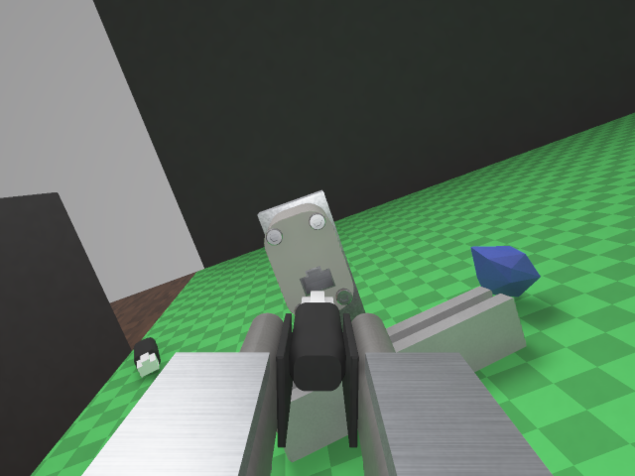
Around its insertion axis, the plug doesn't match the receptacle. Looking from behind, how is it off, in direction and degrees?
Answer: Clockwise by 19°

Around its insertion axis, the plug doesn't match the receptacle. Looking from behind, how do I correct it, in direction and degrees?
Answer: Counter-clockwise by 19°

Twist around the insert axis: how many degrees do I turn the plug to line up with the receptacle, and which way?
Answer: 19°, counterclockwise

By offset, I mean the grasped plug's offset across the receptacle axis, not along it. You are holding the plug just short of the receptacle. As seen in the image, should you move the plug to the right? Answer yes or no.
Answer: Yes

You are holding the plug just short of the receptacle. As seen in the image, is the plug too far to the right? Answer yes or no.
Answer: No

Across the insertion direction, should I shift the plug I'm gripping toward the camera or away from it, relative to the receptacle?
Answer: I should shift it toward the camera.

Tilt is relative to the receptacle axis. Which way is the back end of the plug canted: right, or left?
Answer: It's canted left.

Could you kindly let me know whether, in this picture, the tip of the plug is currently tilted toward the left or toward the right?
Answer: The tip is tilted toward the right.

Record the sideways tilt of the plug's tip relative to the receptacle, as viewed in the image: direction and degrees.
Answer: Right, 3°
